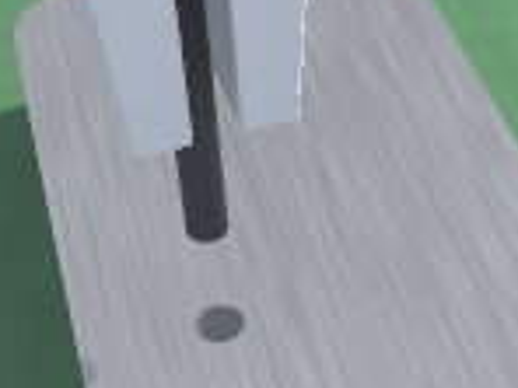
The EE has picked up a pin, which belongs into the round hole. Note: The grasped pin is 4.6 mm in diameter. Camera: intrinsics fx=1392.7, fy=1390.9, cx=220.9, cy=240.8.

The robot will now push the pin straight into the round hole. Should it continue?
Yes. It's lined up and straight, so push it straight in.
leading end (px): (207, 227)
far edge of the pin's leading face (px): (205, 212)
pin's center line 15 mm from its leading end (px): (193, 117)
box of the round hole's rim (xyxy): [195, 305, 244, 342]
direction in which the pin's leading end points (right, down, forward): [0.08, 0.71, 0.70]
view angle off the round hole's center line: 42°

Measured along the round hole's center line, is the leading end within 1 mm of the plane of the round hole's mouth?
no
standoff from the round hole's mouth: 14.9 mm
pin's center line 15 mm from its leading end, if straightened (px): (193, 117)
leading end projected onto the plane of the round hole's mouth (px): (218, 321)
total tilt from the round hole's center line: 0°
